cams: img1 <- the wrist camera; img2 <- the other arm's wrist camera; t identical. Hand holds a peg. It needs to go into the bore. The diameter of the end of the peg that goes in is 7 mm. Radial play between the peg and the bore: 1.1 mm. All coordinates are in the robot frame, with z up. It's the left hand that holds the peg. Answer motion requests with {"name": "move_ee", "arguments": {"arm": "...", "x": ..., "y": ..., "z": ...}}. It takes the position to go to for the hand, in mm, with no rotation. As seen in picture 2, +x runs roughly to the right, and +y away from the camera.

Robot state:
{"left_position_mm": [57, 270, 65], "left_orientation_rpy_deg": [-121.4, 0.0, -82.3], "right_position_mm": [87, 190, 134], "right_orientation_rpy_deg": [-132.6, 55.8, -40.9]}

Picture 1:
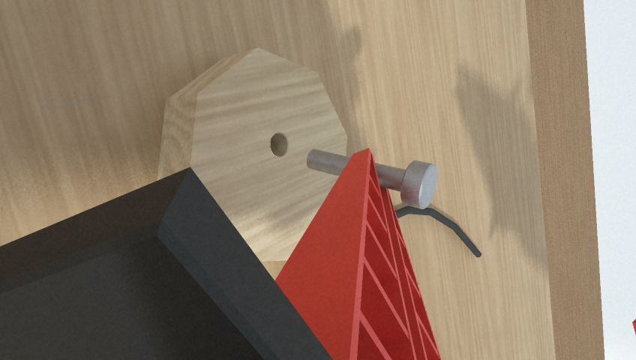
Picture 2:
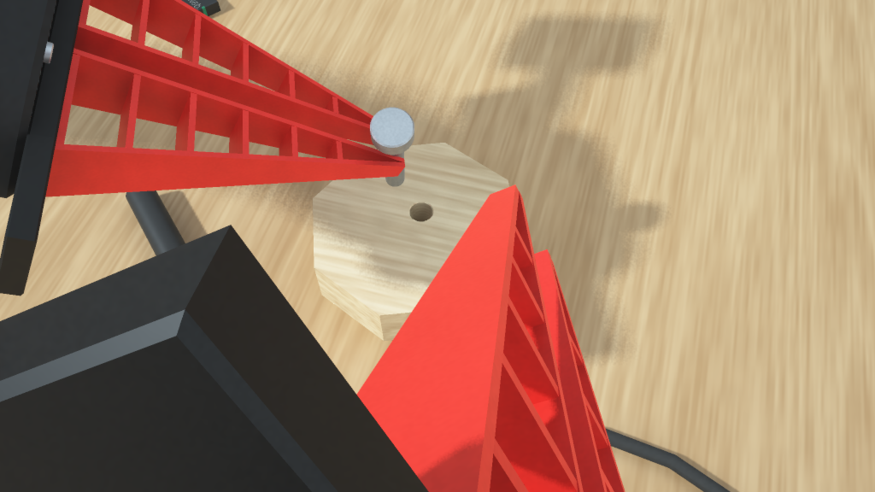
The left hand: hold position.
{"name": "move_ee", "arguments": {"arm": "left", "x": 57, "y": 270, "z": 65}}
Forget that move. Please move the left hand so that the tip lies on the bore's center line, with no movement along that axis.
{"name": "move_ee", "arguments": {"arm": "left", "x": 66, "y": 272, "z": 65}}
